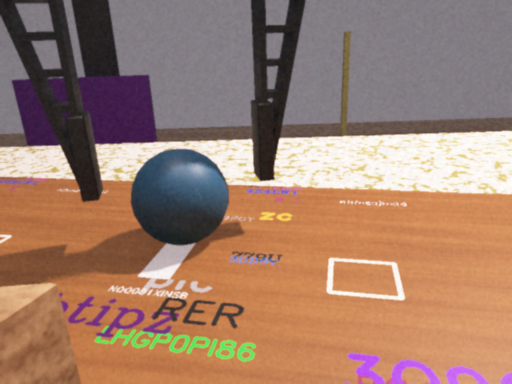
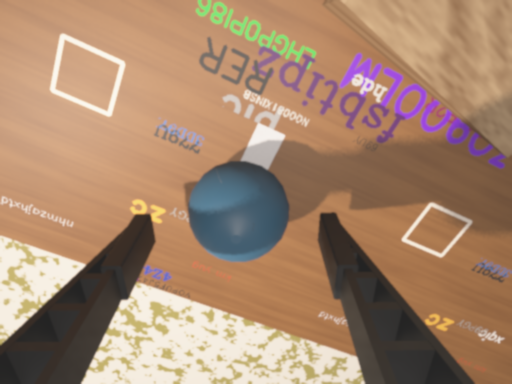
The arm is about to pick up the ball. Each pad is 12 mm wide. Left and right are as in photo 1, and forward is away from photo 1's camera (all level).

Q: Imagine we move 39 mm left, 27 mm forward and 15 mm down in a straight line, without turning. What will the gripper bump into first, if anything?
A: Nothing
